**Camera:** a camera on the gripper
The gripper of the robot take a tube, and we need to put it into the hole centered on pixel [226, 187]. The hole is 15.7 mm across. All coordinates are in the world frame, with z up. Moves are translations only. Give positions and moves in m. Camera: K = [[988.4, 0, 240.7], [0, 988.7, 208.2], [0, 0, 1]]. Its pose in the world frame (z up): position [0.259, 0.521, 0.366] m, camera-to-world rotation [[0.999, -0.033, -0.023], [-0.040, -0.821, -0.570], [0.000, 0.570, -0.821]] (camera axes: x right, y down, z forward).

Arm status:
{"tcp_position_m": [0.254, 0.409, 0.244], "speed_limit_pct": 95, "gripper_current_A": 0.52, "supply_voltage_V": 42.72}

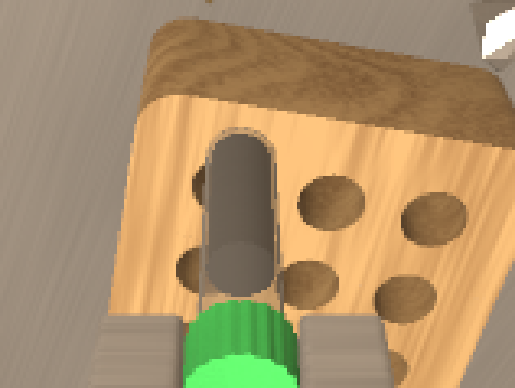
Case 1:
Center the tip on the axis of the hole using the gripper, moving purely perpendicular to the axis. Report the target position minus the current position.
[-0.004, -0.013, 0.000]
